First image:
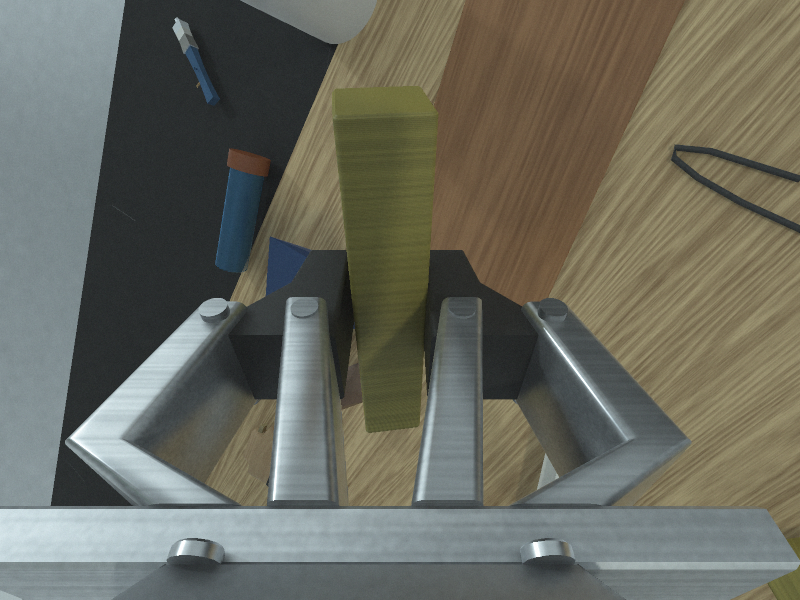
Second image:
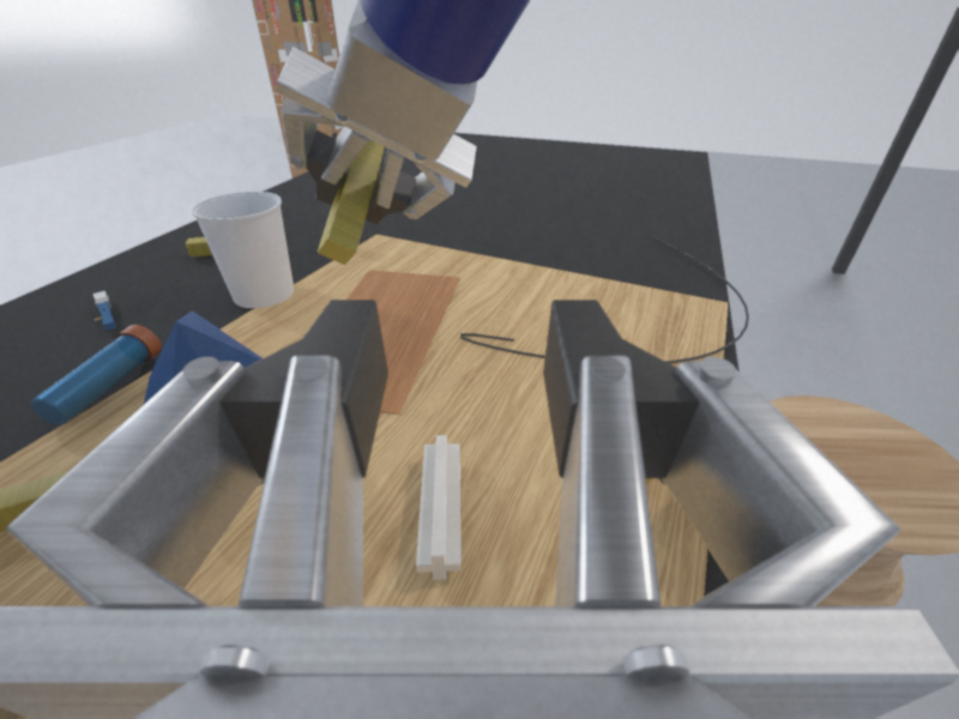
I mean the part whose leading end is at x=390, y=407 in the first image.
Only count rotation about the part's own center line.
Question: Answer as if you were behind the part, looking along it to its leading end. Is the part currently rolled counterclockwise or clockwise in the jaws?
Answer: counterclockwise
